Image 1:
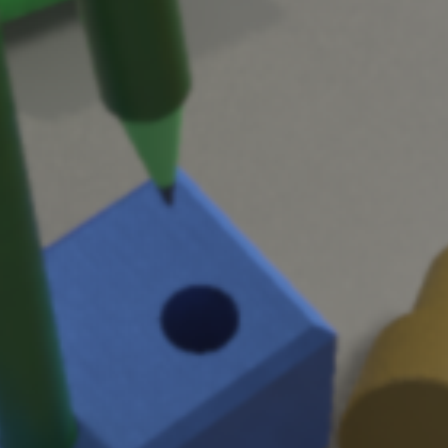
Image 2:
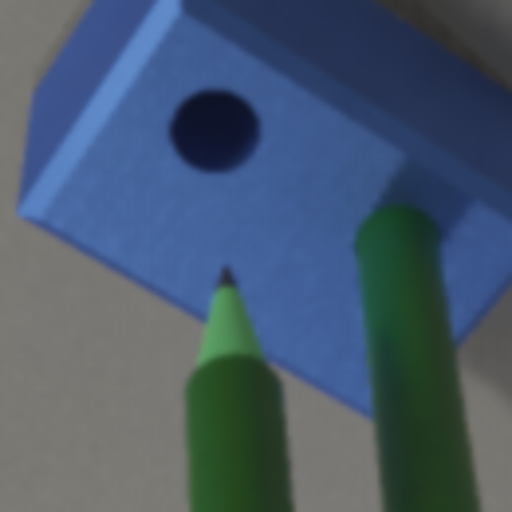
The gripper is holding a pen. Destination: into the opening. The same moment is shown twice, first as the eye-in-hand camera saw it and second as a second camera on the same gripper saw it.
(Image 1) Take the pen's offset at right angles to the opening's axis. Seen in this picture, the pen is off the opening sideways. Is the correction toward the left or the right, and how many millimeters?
Toward the right, 2.4 mm
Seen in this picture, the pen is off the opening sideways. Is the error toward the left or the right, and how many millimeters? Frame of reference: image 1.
Toward the left, 2.4 mm
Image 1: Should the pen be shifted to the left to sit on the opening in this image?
No
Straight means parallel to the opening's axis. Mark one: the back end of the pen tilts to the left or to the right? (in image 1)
left
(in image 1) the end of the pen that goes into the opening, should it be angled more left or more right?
left
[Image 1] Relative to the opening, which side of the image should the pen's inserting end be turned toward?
Left
